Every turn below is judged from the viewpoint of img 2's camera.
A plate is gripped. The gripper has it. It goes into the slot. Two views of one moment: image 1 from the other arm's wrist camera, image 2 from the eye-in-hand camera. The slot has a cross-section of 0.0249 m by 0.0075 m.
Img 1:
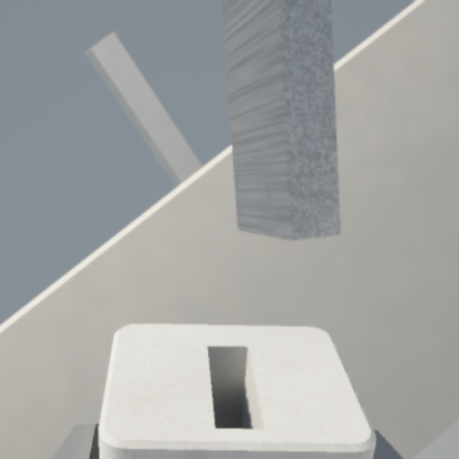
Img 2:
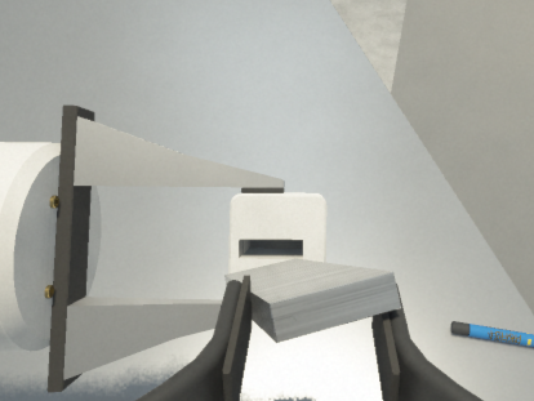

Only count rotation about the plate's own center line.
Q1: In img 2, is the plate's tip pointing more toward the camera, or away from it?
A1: away
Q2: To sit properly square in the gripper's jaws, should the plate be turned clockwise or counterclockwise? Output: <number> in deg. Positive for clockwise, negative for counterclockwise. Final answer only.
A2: 12
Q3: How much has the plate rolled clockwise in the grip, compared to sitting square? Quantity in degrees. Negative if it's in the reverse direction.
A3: -12
